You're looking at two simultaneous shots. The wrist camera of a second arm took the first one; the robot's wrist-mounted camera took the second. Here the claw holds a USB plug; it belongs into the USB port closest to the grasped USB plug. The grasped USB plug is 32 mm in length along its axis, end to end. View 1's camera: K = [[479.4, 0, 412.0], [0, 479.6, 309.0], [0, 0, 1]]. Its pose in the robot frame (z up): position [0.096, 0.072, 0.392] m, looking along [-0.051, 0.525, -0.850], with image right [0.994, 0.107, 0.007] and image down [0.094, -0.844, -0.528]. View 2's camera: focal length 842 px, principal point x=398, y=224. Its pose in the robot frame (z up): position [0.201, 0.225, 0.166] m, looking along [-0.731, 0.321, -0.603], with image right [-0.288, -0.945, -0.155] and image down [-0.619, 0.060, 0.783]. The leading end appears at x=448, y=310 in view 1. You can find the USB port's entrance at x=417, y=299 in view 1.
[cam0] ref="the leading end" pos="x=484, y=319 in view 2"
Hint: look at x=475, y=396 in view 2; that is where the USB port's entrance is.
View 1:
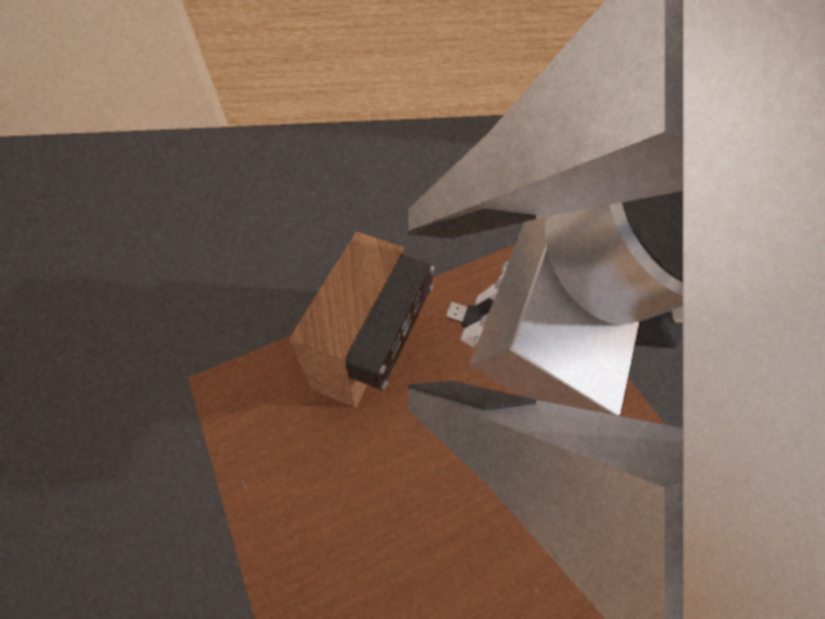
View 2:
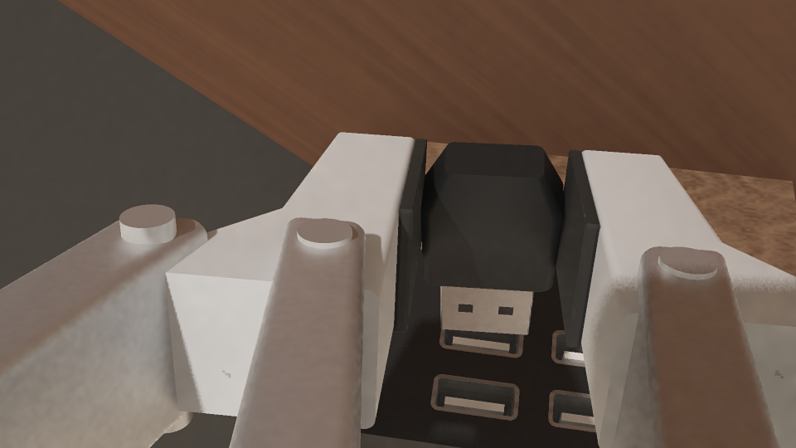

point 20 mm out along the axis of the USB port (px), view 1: x=443, y=308
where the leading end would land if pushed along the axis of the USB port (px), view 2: x=474, y=396
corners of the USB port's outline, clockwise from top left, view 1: x=420, y=290, x=420, y=294, x=413, y=308, x=413, y=304
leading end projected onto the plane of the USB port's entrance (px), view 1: x=417, y=299
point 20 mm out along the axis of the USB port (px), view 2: x=484, y=333
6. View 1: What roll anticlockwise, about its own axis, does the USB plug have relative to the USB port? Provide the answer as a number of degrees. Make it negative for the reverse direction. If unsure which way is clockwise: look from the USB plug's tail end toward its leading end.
3
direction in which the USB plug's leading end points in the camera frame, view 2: [0.05, 0.64, 0.77]
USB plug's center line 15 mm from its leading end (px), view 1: x=468, y=316
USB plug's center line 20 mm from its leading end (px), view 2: x=490, y=227
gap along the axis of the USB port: 23.9 mm
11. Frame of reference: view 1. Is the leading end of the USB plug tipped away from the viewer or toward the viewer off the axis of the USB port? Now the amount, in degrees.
3° toward
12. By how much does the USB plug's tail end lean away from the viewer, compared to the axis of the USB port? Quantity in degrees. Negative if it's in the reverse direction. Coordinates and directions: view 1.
3
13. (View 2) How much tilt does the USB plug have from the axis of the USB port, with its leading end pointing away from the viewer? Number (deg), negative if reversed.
-2
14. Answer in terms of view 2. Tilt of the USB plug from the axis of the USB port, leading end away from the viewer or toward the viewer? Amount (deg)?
2° toward
